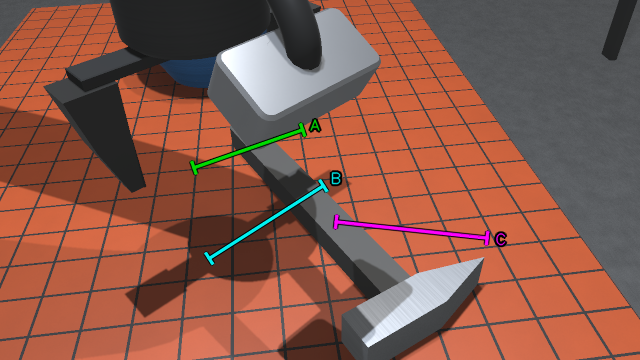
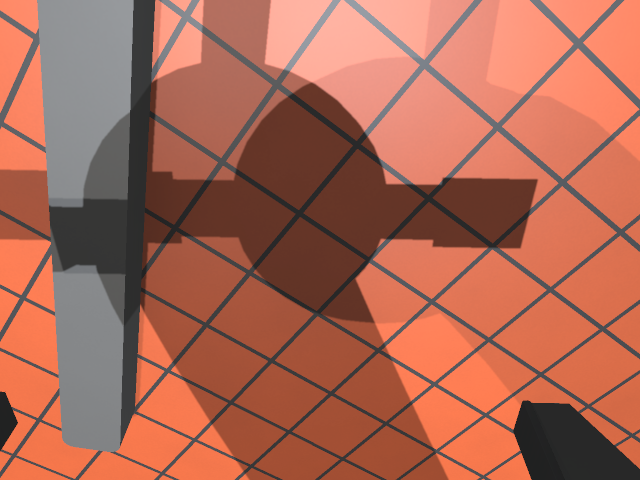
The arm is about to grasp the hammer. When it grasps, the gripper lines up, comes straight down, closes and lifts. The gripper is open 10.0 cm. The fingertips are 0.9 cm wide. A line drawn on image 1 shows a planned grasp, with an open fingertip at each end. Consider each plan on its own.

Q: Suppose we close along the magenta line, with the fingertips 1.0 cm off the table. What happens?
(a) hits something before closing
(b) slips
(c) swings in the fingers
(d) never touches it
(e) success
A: a

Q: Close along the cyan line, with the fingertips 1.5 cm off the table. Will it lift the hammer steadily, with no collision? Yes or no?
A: No
